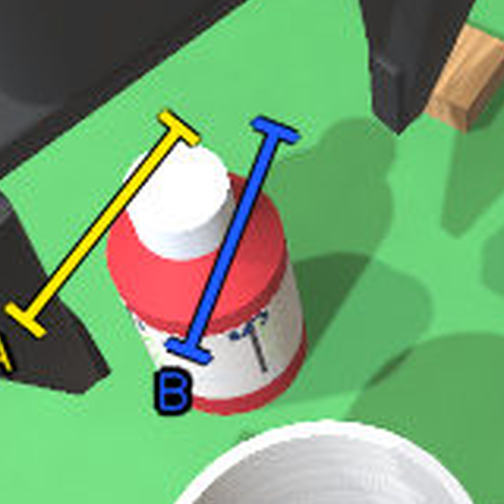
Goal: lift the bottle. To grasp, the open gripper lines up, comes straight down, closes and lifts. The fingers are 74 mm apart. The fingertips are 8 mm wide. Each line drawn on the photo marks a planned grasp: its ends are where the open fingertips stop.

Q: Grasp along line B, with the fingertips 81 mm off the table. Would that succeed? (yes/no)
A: no
